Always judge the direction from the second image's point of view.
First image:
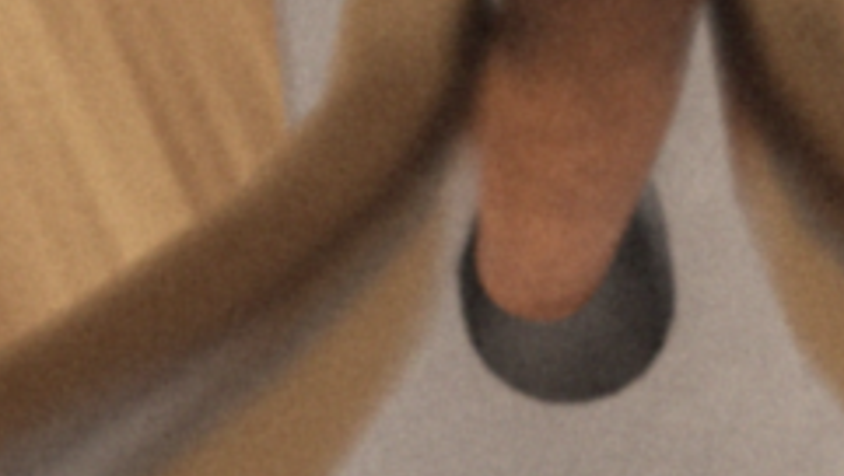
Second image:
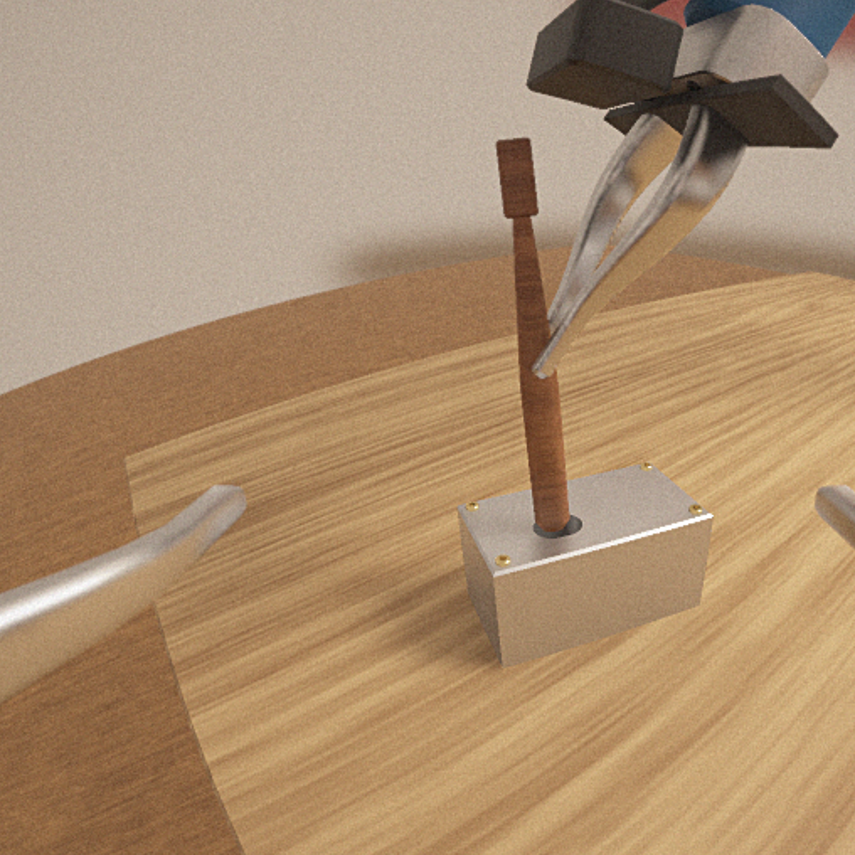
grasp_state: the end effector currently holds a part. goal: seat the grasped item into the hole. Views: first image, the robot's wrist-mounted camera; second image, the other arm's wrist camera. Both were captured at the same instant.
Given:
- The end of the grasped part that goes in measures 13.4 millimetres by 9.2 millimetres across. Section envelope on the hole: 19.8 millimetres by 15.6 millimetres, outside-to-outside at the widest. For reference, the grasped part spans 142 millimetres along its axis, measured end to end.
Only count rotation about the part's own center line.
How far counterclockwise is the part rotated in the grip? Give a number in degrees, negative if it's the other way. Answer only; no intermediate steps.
-11
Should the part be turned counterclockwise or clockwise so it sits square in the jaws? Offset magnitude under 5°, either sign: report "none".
counterclockwise
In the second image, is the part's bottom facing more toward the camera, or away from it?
away
